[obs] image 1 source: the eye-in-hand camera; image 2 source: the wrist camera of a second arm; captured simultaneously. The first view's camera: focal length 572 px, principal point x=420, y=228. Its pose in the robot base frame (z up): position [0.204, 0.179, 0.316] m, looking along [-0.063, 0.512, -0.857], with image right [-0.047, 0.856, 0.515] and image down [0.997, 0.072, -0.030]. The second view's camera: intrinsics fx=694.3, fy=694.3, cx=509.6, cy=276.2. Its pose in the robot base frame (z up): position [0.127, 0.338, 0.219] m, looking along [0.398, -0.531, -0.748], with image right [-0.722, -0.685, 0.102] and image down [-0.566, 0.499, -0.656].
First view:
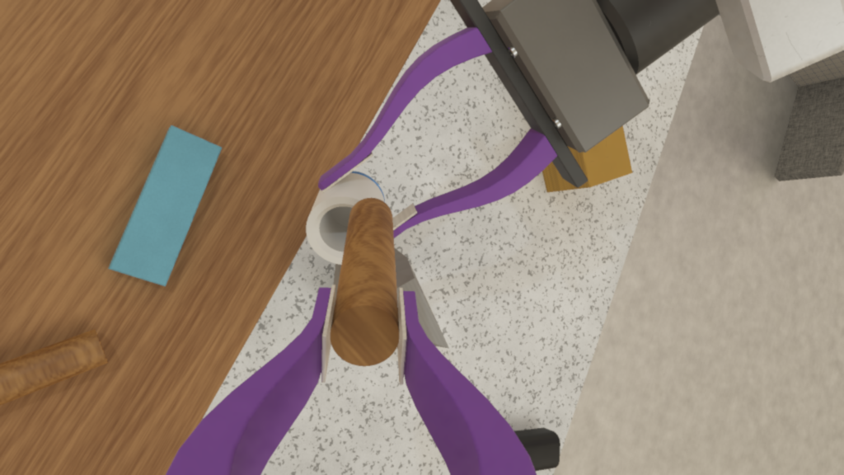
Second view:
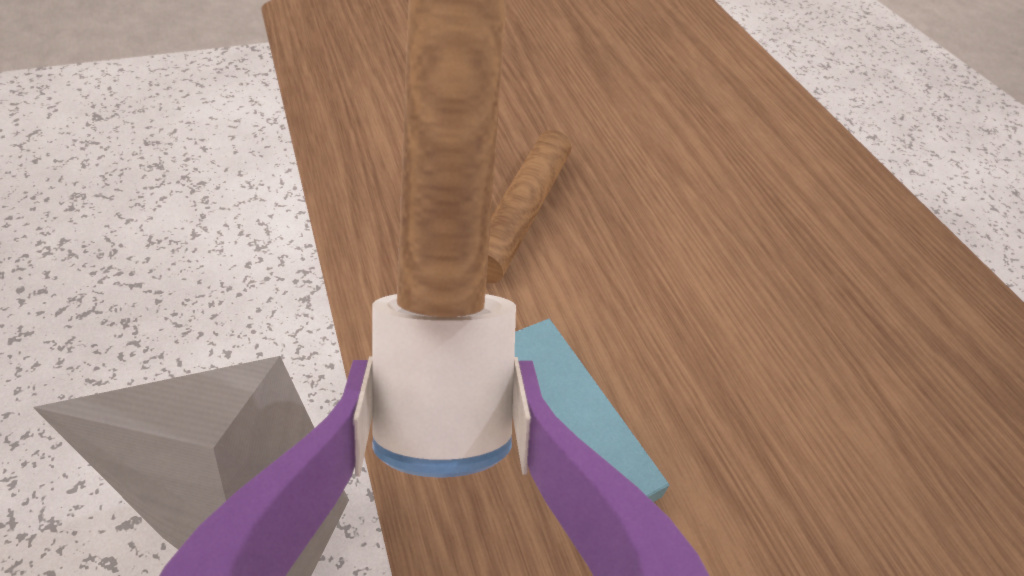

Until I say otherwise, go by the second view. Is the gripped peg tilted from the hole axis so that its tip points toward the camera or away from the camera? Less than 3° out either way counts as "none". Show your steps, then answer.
If it were straight, the gripped peg would be seen about 78° from end-on
It's seen about 73° from end-on
Its tail end leans 78 - 73 = 5° toward the camera, so its tip points away from the camera
So: away
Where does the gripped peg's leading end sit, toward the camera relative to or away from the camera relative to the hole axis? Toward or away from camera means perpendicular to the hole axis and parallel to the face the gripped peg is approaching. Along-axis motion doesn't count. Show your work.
The second view: tip at x=440, y=303, hole at x=444, y=304
The first view: tip at x=371, y=218, hole at x=343, y=231
Let g be the gap along the axis, d the offset away from the second view's camera, and s the offset to the right in the second view
s ≈ -0.8 mm
In the second view it looks 0.2 mm out along the axis: 0.98 g + 0.21 d = 0.2
In the first view it looks 9.0 mm across the axis (right is positive): -0.62 d - 0.78 s = 9.0
Solving: g = 3.1 mm, d = -13.5 mm
So: toward
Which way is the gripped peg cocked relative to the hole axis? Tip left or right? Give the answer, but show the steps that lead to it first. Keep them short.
Tip at x=440, y=303
50 mm back along its center line: x=456, y=30
If it were straight, that would be at x=444, y=33
The difference has a component of 11.1 px right
At about 5.63 px/mm, that's 11.1 / 5.63 = 2.0 mm
Its tail end leans asin(2.0 / 50) = 2° that way, so its tip points left
So: left
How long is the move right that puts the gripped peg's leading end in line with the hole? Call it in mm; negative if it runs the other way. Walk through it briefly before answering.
Tip at x=440, y=303, hole at x=444, y=304
Gap along the axis ≈ 3.0 mm
Pushed straight in, it lands at x=440, y=318
Its miss has a component of 4.0 px left
Scale that way ≈ 4.93 px/mm
Offset = 4.0 / 4.93 = 0.8 mm
So: 0.8
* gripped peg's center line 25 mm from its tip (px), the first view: x=369, y=240
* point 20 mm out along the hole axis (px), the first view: x=338, y=254
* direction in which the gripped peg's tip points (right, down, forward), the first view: [-0.06, -0.33, 0.94]
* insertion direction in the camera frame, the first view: [-0.01, -0.41, 0.91]
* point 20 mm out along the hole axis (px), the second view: x=446, y=210
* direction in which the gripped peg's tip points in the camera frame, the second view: [-0.08, 0.96, 0.25]
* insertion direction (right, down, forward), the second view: [-0.03, 0.99, 0.16]
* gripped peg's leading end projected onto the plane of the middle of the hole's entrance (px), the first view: x=371, y=215
